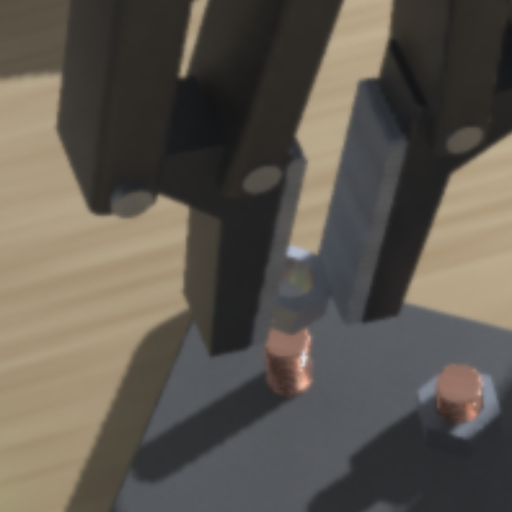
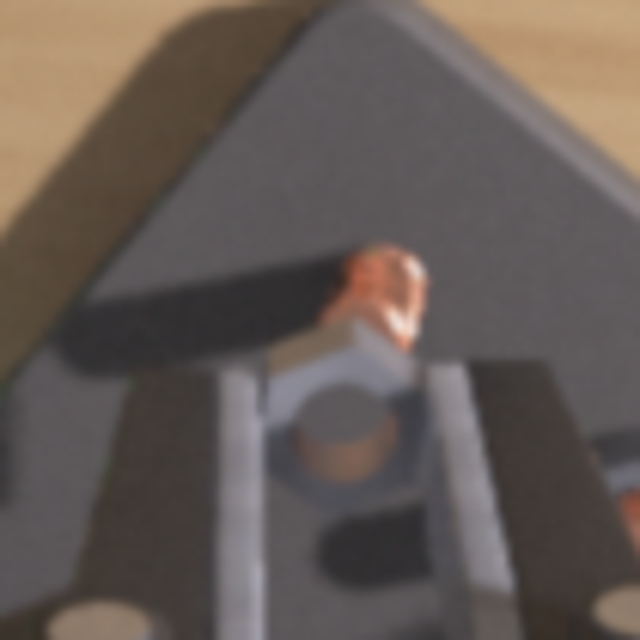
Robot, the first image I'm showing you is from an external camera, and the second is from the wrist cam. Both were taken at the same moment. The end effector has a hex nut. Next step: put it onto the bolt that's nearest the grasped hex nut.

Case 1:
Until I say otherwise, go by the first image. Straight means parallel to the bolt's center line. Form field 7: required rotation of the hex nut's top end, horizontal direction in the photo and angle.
Left, 11°
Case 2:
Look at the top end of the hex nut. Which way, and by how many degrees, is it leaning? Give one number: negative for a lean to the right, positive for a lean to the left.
-11°
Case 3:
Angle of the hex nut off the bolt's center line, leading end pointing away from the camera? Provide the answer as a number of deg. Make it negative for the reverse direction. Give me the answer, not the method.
-4
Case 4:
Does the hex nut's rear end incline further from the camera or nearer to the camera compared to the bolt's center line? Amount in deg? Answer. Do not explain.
4° further
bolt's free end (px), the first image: x=286, y=338
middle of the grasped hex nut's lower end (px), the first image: x=283, y=301
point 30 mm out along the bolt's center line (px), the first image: x=274, y=203
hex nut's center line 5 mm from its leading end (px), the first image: x=288, y=277
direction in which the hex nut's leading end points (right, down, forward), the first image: [-0.21, 0.65, 0.73]
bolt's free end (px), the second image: x=360, y=340
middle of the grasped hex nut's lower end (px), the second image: x=339, y=397
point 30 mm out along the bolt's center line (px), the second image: x=275, y=560
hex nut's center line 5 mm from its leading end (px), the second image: x=342, y=431
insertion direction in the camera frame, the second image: [0.16, -0.23, 0.96]
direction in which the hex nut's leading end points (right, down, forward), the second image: [-0.04, -0.22, 0.97]
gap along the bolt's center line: 8.7 mm
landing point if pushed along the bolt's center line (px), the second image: x=361, y=342
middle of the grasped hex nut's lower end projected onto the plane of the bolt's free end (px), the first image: x=286, y=338
